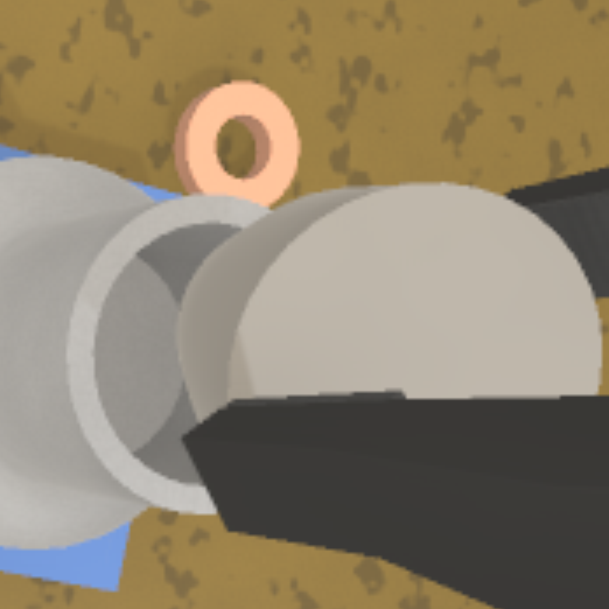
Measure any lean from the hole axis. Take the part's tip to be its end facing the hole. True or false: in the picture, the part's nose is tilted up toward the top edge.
True

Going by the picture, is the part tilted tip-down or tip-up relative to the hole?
tip-up

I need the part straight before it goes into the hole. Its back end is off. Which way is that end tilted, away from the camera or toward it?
Toward the camera.

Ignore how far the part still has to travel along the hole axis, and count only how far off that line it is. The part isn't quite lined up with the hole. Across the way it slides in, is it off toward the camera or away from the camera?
toward

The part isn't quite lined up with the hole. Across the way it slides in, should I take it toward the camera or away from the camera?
away

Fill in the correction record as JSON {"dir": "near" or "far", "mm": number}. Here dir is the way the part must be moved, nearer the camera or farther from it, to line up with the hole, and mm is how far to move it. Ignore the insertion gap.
{"dir": "far", "mm": 1.6}

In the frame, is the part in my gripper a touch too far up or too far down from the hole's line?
up

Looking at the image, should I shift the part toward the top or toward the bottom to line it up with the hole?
Shift it toward the bottom of the image.
